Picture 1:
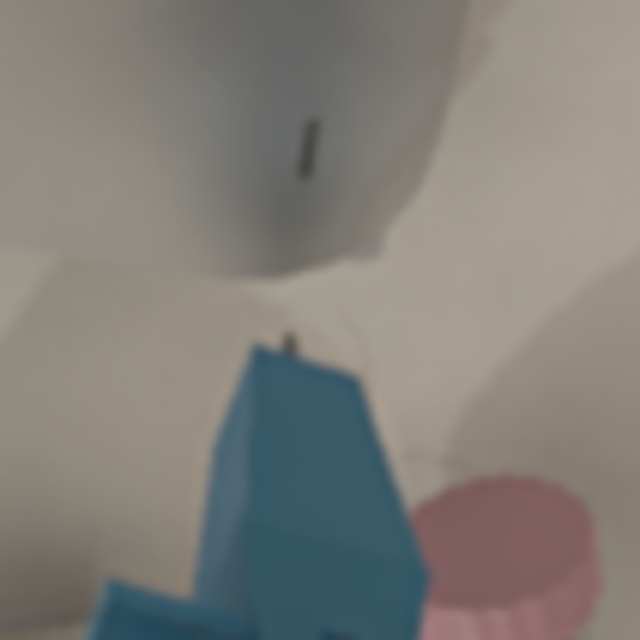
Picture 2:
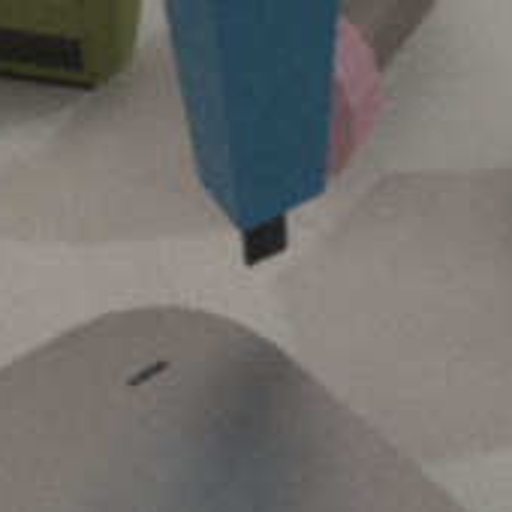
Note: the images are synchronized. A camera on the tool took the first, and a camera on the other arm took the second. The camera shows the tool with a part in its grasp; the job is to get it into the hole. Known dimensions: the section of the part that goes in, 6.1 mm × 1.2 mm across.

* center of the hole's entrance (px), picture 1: x=308, y=149
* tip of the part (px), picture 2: x=265, y=256
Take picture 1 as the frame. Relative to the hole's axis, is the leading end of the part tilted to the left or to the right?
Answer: left
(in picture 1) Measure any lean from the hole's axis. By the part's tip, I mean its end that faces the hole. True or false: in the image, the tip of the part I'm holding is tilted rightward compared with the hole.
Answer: False
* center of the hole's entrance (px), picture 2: x=147, y=373
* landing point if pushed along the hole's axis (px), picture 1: x=282, y=319
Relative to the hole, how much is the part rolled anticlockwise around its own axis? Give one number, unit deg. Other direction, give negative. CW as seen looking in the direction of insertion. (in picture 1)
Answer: -11
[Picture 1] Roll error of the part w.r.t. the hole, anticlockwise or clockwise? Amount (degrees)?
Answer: 11° clockwise
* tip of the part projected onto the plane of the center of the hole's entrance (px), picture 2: x=262, y=301
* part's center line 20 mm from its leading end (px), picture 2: x=257, y=126
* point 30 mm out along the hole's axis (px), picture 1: x=311, y=306
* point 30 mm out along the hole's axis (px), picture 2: x=143, y=175
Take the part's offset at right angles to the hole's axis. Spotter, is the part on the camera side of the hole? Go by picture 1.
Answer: No
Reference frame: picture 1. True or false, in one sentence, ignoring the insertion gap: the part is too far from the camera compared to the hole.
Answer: True, it is too far from the camera.
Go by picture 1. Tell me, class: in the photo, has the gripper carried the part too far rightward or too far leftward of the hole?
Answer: It has carried it too far leftward.
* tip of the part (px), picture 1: x=281, y=358
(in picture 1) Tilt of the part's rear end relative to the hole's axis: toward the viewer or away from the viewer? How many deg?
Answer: 6° toward
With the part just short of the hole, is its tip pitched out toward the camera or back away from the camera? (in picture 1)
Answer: Back away from the camera
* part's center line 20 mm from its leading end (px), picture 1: x=288, y=458
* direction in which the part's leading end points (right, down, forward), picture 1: [-0.10, -0.24, 0.97]
